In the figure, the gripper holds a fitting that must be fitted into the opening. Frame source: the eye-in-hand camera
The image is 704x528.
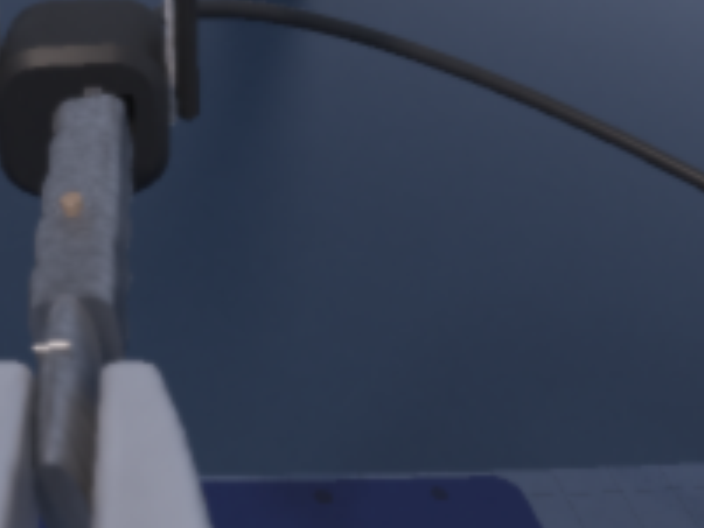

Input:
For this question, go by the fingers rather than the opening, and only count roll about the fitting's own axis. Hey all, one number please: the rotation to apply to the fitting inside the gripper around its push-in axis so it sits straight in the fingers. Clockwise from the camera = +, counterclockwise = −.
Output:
10°
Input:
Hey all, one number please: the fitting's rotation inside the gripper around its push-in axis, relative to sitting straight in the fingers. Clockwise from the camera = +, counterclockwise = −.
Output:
-10°
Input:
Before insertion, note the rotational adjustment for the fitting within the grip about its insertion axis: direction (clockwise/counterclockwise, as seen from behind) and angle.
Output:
Clockwise, 10°
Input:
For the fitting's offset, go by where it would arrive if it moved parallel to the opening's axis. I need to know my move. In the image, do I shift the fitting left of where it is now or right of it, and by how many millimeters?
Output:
Right of it, 3.7 mm
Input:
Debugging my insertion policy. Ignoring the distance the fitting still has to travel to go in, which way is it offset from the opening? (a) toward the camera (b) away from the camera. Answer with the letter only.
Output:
a
